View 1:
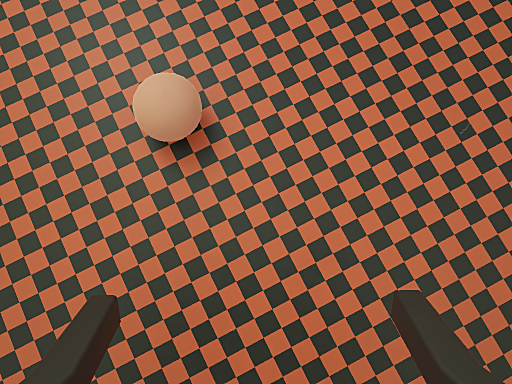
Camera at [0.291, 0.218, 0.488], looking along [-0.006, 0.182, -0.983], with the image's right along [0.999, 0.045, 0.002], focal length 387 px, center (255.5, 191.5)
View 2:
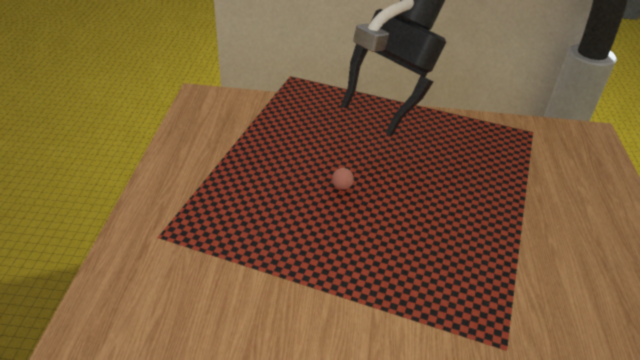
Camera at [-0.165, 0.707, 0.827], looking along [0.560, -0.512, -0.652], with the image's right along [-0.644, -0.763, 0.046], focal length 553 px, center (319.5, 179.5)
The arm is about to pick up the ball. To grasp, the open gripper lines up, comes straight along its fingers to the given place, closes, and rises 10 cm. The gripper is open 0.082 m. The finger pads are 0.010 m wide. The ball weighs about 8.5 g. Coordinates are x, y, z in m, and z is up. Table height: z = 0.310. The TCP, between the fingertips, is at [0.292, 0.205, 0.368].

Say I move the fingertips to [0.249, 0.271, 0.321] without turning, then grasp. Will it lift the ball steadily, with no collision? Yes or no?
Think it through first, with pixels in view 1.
Open fingertips: [76, 142] and [258, 139]
Their height above the table: 0.011 m
Way in: clear.
The fingers overlap it by 0.009 m from their tips.
They only catch its edge, so the first finger pushes it aside.
Answer: No

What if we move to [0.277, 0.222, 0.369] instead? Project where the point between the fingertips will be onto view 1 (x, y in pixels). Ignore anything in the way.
[210, 249]

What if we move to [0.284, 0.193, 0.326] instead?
[236, 328]

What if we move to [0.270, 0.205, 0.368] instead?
[182, 304]

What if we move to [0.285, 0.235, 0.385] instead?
[234, 200]

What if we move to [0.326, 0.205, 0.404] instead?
[421, 335]

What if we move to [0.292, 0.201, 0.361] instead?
[255, 319]

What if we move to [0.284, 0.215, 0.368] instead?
[231, 274]
